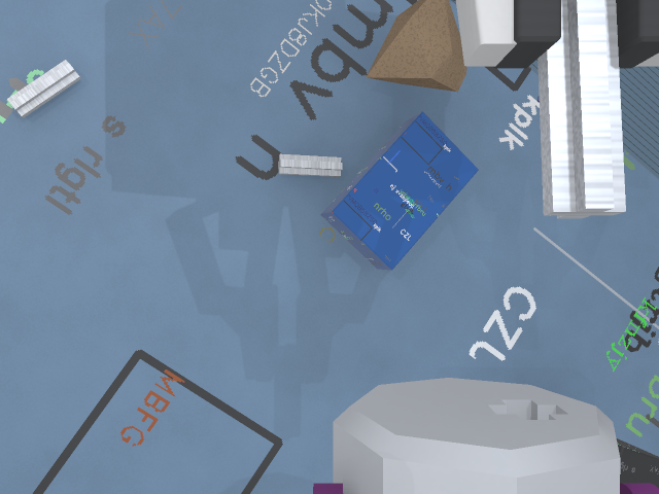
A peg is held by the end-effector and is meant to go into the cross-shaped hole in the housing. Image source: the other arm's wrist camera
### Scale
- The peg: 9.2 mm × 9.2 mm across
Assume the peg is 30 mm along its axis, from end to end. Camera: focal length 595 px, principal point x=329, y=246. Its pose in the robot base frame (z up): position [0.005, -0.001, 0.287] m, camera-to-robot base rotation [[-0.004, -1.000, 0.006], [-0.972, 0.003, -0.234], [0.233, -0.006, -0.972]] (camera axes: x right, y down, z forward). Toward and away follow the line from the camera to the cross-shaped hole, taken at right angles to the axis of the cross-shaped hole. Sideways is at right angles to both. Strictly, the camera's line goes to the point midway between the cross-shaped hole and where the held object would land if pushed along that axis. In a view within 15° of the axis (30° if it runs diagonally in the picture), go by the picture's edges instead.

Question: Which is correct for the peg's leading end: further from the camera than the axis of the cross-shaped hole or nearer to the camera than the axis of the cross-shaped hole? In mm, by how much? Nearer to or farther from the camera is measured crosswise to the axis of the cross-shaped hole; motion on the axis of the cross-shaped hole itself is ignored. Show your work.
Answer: Leading end at x=583, y=213, cross-shaped hole at x=527, y=409
Gap along the axis ≈ 28.7 mm
Pushed straight in, it lands at x=582, y=434
Its miss has a component of 19.3 px nearer to the camera
Scale that way ≈ 2.05 px/mm
Offset = 19.3 / 2.05 = 9.4 mm
Answer: 9.4 mm nearer
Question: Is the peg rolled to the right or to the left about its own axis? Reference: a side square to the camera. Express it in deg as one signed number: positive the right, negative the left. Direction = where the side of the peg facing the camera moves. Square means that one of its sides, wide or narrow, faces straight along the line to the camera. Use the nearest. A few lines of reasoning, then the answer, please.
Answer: Across its leading end, its midline runs from x=548, y=214 to x=619, y=213
Square to the camera, that would run from x=546, y=215 to x=623, y=211
So it's rolled about 23° to the right
Answer: 23
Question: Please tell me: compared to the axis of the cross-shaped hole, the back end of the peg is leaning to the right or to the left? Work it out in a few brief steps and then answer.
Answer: Leading end at x=583, y=213
20 mm back along its center line: x=577, y=64
If it were straight, that would be at x=584, y=58
The difference has a component of 6.7 px to the left
At about 8.34 px/mm, that's 6.7 / 8.34 = 0.8 mm
Its back end leans asin(0.8 / 20) = 2° that way, so its leading end points to the right
Answer: left
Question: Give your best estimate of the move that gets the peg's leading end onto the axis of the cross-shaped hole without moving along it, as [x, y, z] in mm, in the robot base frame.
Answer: [0.2, 0.7, -11.9]
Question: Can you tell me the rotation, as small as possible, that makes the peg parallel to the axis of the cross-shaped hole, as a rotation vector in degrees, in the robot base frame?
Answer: [0, -6, 1]
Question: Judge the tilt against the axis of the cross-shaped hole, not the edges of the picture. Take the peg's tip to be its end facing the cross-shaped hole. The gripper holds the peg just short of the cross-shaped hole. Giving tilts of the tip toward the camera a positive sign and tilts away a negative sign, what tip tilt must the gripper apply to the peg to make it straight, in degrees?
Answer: -5°
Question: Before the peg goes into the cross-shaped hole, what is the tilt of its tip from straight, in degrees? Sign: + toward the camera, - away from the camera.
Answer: +5°
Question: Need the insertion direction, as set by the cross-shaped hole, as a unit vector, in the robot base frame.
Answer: [-1.00, 0.00, -0.02]
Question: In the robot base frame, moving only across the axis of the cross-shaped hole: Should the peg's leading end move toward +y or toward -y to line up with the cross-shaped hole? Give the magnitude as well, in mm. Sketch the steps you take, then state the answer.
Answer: Move to the right ≈ -7.2 mm, along [-0.01, -0.83, 0.56]
Move further from the camera ≈ 9.4 mm, along [0.02, -0.56, -0.83]
y: -7.2 × -0.83 + 9.4 × -0.56 = 0.7 mm
Answer: 0.7 mm +y
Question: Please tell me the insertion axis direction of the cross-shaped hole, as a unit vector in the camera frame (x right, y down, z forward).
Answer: [0.00, 1.00, 0.01]
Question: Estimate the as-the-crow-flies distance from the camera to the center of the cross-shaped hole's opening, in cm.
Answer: 9.7 cm
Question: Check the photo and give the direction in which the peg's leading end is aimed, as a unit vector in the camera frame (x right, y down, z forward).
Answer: [0.01, 1.00, -0.08]
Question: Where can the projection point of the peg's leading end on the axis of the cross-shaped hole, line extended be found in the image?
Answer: x=527, y=217
